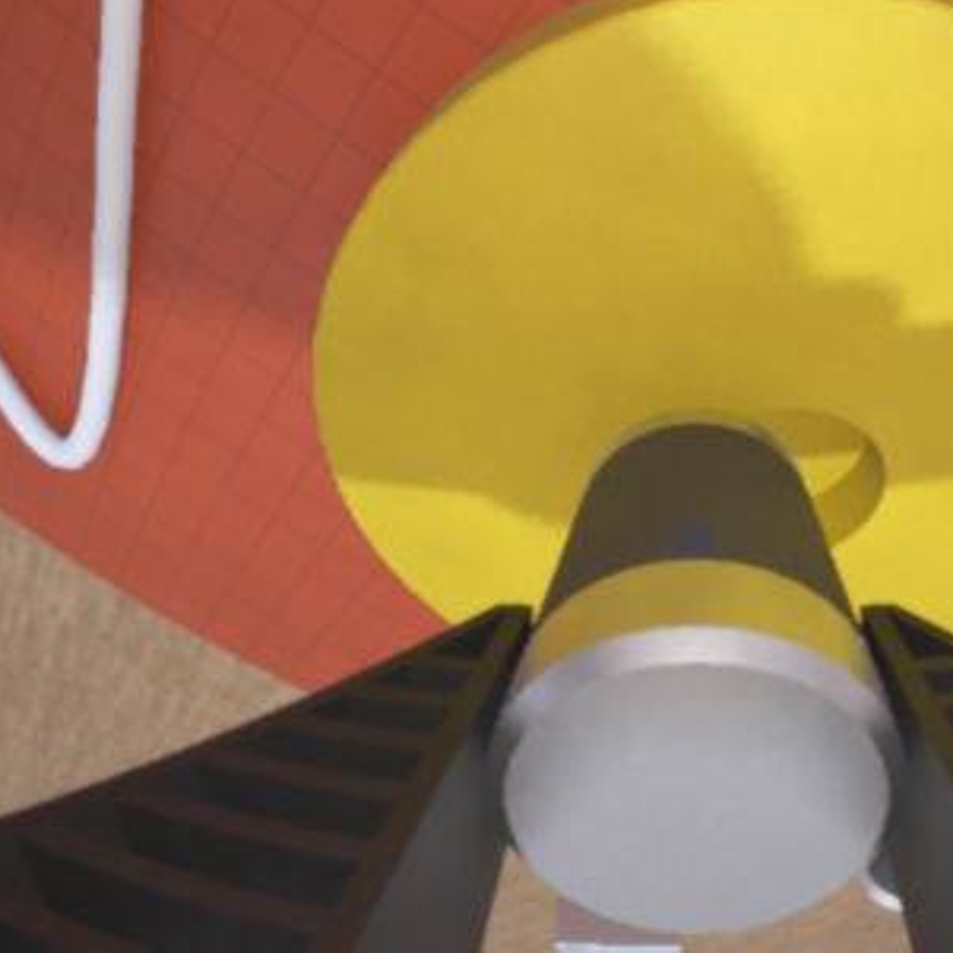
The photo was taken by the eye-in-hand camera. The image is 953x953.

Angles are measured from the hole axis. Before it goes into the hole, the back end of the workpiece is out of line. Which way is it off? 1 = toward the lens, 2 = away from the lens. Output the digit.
1

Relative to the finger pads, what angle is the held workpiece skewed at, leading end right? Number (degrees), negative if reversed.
0

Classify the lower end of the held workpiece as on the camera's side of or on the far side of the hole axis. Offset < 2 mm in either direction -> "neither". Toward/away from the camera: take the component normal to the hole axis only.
camera's side

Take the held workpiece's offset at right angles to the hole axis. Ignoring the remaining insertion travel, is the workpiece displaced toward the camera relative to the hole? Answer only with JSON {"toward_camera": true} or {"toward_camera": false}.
{"toward_camera": true}
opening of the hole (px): (776, 492)
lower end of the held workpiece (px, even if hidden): (696, 510)
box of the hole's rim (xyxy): [665, 407, 886, 563]
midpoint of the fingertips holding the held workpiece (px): (696, 665)
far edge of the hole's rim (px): (780, 562)
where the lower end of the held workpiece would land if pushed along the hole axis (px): (695, 477)
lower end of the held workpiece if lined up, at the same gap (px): (781, 525)
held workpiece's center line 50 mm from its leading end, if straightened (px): (708, 798)
